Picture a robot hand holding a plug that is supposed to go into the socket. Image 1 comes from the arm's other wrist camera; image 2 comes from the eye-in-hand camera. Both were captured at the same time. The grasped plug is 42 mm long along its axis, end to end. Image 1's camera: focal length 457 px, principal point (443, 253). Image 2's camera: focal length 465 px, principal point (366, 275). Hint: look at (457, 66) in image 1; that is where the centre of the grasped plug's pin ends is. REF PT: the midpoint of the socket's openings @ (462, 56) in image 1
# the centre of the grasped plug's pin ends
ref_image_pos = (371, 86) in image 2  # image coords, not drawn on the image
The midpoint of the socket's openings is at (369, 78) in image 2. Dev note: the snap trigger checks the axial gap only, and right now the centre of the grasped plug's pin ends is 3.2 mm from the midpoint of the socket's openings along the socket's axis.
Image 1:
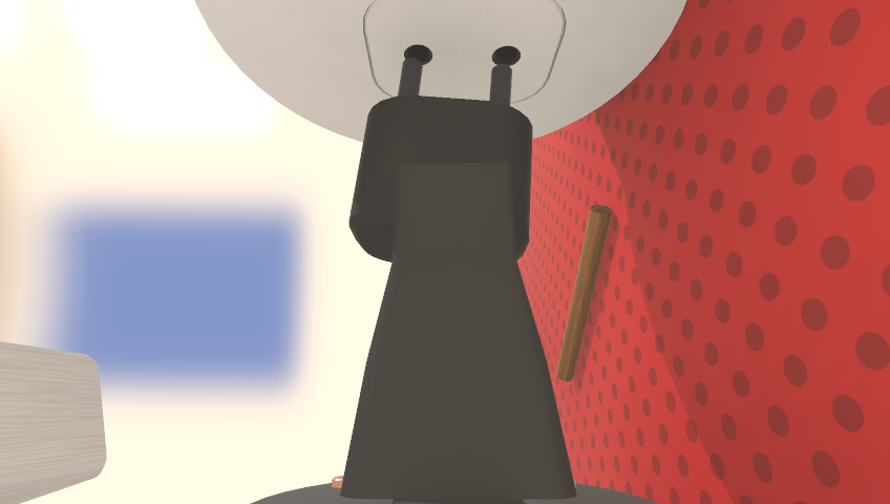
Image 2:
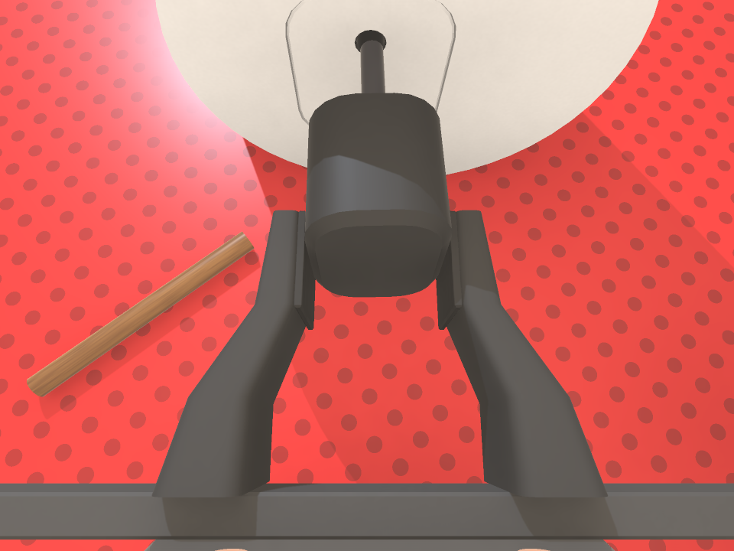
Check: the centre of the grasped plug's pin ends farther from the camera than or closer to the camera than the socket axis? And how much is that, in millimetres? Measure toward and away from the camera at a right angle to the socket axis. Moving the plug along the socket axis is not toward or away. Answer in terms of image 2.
1.1 mm closer
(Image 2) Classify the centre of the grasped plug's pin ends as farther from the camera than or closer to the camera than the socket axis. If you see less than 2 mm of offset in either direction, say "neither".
neither
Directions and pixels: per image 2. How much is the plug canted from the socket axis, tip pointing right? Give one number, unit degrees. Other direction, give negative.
-1
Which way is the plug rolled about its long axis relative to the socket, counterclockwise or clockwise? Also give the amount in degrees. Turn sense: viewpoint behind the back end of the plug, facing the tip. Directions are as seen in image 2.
1 degree counterclockwise
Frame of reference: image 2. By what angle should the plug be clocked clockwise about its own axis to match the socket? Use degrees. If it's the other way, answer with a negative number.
1
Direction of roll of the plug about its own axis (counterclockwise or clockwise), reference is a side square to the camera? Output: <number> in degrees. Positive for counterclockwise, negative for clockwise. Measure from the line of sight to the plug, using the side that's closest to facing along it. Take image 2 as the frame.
-2
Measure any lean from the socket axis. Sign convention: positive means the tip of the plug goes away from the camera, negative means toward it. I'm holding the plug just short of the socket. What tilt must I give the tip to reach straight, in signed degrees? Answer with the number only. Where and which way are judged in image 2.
-5
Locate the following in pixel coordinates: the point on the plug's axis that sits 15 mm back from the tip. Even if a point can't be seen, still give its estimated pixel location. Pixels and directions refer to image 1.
(450, 126)
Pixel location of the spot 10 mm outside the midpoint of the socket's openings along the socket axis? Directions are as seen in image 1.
(462, 94)
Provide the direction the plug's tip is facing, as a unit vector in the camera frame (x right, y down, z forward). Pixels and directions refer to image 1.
[0.09, -0.94, 0.34]
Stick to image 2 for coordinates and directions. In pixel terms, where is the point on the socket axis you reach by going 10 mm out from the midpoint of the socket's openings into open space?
(369, 117)
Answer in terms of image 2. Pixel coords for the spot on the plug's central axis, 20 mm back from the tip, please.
(374, 164)
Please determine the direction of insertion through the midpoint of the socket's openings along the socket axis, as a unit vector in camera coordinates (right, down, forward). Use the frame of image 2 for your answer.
[0.00, -0.95, 0.32]
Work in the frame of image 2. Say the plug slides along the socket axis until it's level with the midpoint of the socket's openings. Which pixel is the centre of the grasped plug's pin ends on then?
(371, 74)
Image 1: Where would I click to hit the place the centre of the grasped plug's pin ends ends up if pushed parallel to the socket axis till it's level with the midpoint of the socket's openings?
(457, 54)
